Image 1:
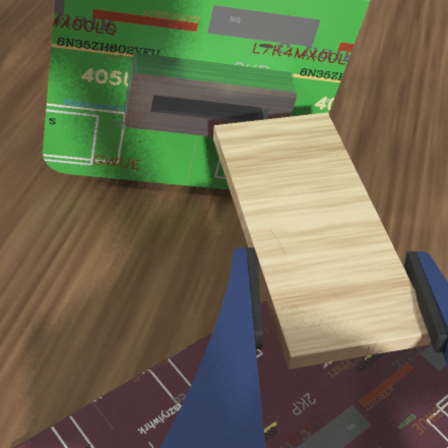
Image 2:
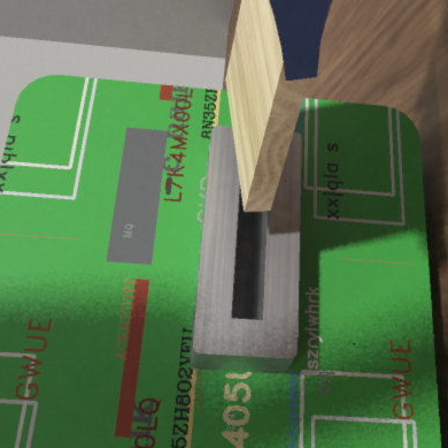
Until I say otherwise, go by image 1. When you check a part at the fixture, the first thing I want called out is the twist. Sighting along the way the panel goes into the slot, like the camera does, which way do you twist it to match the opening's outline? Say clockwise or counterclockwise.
clockwise
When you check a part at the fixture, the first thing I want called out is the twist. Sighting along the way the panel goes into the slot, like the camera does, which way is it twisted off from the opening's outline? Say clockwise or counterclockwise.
counterclockwise
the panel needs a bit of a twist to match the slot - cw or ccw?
cw
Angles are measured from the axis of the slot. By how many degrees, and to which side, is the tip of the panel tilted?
7.8° to the left
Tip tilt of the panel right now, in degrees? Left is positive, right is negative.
+7.8°
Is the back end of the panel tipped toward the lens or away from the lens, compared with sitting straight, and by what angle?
Away from the lens, 5.0°
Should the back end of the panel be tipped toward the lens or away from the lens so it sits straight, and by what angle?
Toward the lens, 5.0°
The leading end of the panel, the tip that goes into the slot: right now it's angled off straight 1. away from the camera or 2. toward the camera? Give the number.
2
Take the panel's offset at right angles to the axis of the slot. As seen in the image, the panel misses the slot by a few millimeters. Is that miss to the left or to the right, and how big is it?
To the right, 15.4 mm
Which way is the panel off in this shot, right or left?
It's off to the right.
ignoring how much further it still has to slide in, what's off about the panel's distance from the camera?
it's too far
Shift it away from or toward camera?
Toward
